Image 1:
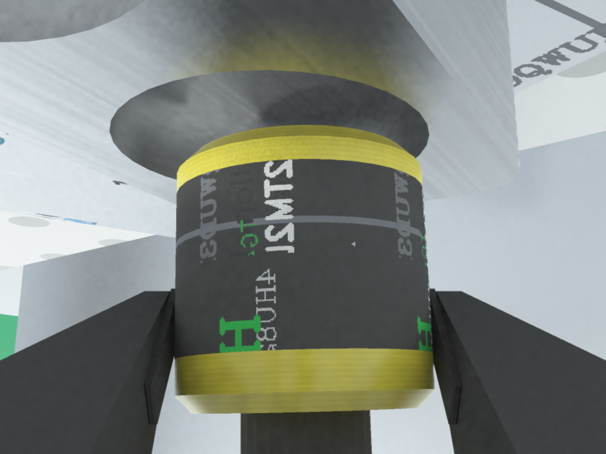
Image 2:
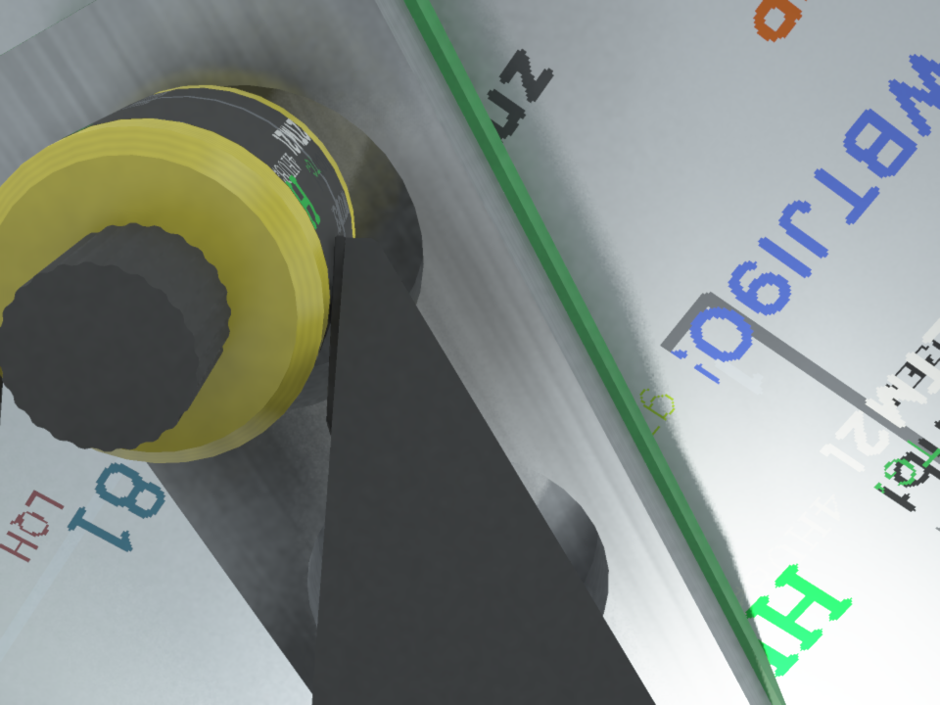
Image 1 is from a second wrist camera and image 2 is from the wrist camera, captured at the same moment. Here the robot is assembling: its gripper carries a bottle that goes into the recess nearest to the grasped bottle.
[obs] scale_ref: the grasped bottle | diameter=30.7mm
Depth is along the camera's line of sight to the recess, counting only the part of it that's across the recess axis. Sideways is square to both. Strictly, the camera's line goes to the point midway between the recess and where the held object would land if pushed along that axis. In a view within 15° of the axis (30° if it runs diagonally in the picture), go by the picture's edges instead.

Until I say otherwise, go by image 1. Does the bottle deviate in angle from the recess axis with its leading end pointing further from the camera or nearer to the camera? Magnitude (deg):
nearer, 3 deg
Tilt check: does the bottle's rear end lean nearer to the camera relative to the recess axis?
no
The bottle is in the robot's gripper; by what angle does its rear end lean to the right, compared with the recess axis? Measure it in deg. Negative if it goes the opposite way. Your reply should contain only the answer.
+1
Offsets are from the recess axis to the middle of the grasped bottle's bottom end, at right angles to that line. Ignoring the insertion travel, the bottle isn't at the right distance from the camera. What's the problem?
It's too far from the camera.
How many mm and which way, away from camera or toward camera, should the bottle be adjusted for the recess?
4.0 mm toward the camera.
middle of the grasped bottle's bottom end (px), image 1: (299, 162)
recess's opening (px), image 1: (270, 143)
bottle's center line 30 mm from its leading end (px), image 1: (305, 403)
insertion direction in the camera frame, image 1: [0.00, -0.96, 0.27]
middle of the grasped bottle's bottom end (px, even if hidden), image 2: (218, 224)
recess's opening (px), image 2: (252, 257)
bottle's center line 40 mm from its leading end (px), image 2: (108, 347)
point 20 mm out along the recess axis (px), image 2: (220, 322)
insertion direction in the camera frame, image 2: [-0.02, -0.39, 0.92]
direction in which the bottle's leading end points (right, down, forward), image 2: [0.01, -0.34, 0.94]
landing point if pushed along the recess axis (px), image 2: (219, 222)
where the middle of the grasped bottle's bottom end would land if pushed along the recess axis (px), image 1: (299, 155)
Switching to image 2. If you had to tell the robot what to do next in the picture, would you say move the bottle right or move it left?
I'd say move it right.
